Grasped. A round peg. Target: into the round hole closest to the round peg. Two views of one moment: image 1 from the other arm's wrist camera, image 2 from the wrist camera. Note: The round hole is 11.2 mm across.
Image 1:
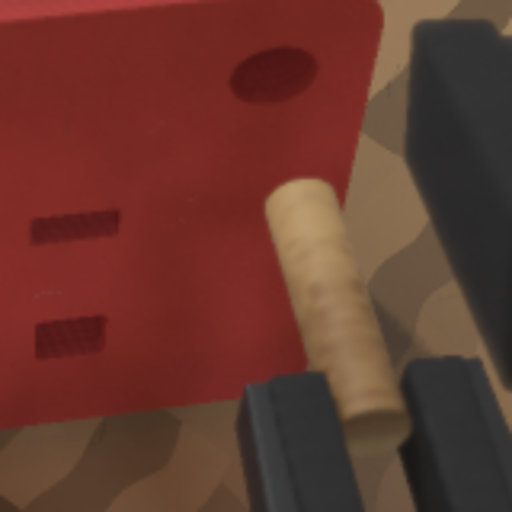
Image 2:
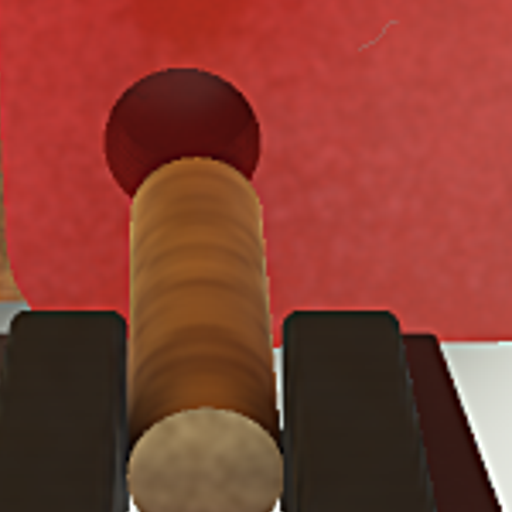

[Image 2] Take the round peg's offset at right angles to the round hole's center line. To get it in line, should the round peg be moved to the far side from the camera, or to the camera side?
To the far side from the camera, 1 mm.

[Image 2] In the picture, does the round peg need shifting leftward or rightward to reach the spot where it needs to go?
It needs shifting leftward.

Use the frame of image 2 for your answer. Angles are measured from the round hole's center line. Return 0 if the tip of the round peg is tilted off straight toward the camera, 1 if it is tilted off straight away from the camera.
0

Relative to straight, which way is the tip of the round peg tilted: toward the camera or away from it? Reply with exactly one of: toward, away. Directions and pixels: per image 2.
toward

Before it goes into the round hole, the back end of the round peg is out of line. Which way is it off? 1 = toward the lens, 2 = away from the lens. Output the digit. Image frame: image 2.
2
